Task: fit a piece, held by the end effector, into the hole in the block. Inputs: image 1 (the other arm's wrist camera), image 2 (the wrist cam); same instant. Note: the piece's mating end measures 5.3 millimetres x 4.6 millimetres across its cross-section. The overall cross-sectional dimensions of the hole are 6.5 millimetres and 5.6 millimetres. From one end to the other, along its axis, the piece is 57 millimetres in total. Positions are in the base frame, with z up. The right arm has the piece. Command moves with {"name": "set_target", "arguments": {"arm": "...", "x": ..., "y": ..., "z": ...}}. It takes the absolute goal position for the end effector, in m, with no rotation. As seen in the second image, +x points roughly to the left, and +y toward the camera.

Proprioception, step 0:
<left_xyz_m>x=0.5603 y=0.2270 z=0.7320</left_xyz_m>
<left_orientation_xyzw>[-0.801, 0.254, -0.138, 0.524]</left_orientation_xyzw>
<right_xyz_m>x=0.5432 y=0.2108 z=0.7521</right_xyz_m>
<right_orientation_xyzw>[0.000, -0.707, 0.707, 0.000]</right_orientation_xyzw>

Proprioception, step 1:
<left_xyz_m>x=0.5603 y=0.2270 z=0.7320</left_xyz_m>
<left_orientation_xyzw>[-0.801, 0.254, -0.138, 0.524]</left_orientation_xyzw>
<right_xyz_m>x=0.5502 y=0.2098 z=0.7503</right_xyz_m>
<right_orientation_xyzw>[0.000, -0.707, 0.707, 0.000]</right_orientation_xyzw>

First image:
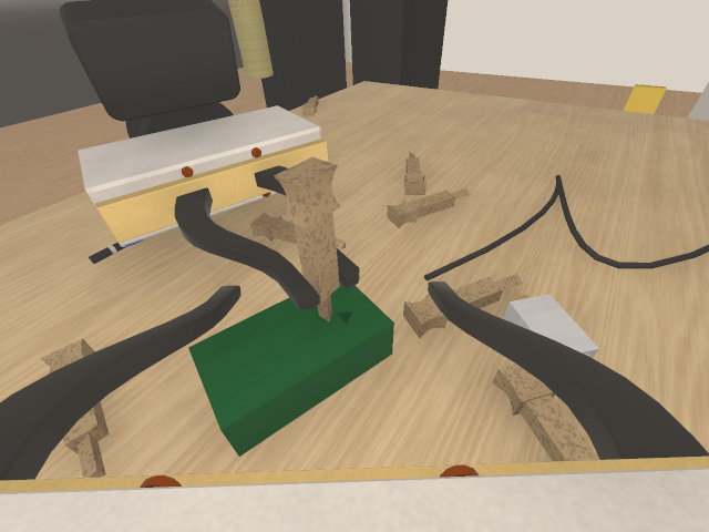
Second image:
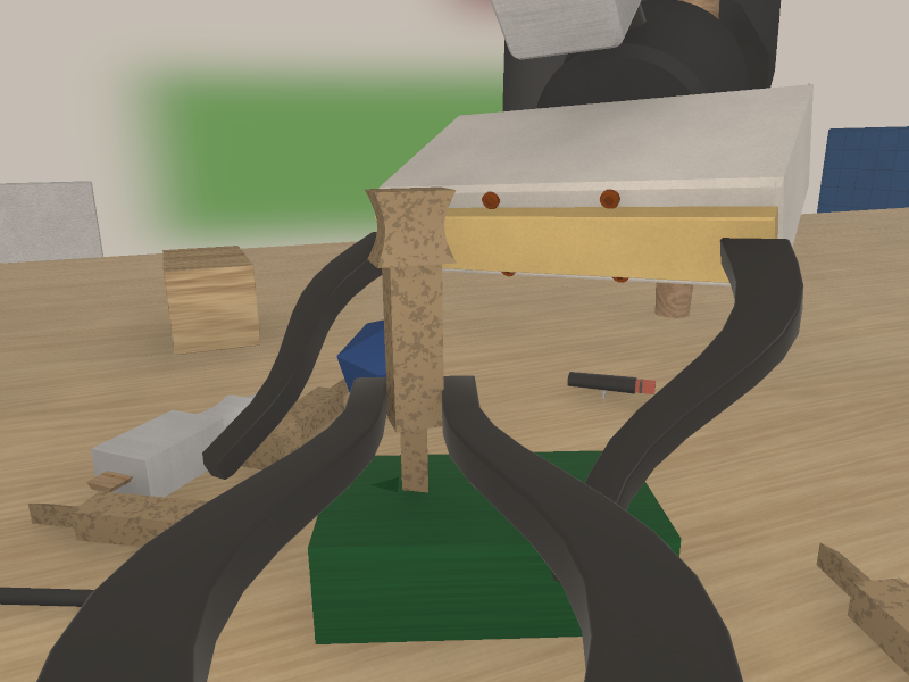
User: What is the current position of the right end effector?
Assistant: x=0.5502 y=0.2098 z=0.7503
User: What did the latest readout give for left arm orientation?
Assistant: [-0.801, 0.254, -0.138, 0.524]
